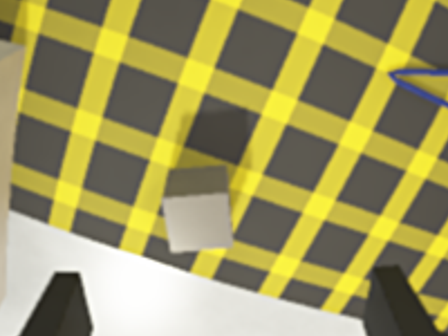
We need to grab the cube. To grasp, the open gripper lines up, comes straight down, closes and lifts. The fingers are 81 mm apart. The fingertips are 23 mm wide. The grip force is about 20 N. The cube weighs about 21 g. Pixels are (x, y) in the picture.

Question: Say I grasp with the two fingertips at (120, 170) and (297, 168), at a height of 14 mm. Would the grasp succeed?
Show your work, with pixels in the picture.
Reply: Way in: clear.
The fingers overlap it by 14 mm from their tips.
Width at the pads: 27 mm
Once gripped, the pads press on it head-on.
Weight: about 21 g
Center of mass: (199, 207), 13 mm horizontally from the middle of where it's gripped
The pads can hold that.
Answer: Yes.
